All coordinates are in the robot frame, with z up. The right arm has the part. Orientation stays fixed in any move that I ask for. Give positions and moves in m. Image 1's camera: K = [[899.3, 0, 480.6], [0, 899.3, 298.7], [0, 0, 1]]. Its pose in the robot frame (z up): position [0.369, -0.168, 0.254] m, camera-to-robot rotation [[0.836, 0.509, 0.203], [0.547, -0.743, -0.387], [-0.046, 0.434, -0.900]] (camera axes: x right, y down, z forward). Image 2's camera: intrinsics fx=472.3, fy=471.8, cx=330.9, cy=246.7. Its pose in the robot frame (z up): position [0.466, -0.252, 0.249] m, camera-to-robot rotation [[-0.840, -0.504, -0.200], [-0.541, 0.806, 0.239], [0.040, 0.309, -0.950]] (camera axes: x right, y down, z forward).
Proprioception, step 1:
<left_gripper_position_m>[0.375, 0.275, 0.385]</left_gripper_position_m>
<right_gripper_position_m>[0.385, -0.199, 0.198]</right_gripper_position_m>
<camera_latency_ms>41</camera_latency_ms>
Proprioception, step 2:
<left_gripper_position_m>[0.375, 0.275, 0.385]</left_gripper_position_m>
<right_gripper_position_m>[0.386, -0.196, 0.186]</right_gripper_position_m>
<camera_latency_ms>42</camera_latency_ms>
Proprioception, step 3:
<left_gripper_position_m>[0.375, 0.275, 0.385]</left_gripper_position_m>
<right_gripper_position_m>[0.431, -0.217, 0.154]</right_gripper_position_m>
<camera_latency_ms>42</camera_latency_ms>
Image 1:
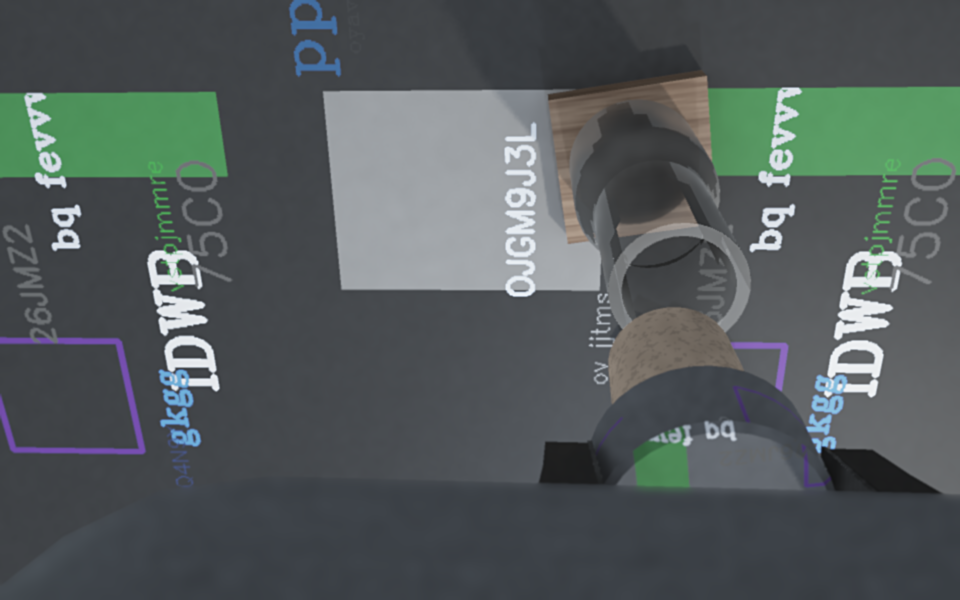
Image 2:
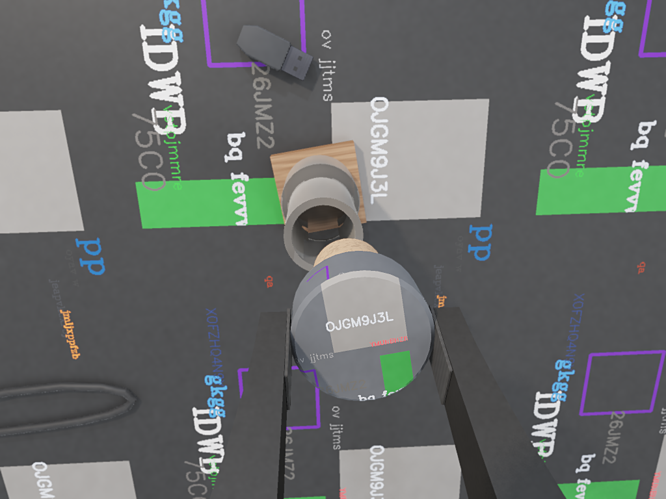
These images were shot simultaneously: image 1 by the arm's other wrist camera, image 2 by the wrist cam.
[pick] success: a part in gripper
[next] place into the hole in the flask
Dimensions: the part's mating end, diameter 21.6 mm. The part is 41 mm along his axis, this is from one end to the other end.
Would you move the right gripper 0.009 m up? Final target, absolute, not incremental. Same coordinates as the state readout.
[0.431, -0.217, 0.163]
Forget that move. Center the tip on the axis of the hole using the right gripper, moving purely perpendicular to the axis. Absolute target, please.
[0.437, -0.215, 0.154]
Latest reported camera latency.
42 ms
